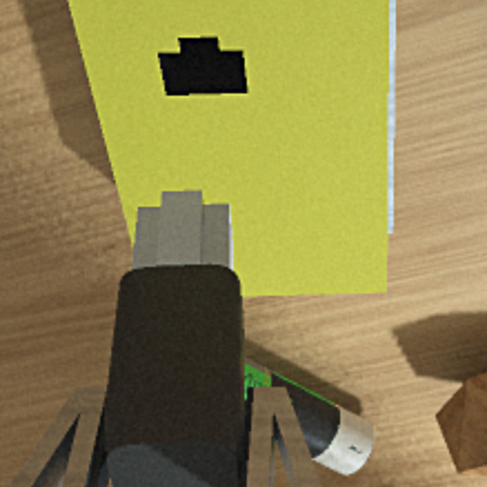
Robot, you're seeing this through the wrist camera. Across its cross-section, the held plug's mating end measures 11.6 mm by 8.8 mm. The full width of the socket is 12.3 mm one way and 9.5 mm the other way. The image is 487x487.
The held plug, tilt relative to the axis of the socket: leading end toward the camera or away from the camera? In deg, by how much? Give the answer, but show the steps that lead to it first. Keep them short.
If it were straight, the held plug would be seen about 43° from end-on
It's seen about 37° from end-on
Its rear end leans 43 - 37 = 6° toward the camera, so its leading end points away from the camera
Final answer: Away, 6 deg

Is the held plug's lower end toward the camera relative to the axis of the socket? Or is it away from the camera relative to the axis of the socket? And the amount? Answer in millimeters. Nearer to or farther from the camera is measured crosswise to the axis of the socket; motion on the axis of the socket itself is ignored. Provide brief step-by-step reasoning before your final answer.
Leading end at (186, 225), socket at (203, 73)
Gap along the axis ≈ 29.4 mm
Pushed straight in, it lands at (204, 89)
Its miss has a component of 16.3 px away from the camera
Scale that way ≈ 5.79 px/mm
Offset = 16.3 / 5.79 = 2.8 mm
Final answer: Away, 2.8 mm
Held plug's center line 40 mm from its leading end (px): (175, 463)
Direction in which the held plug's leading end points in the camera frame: [-0.07, -0.72, 0.69]
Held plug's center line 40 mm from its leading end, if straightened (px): (152, 485)
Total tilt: 7 deg
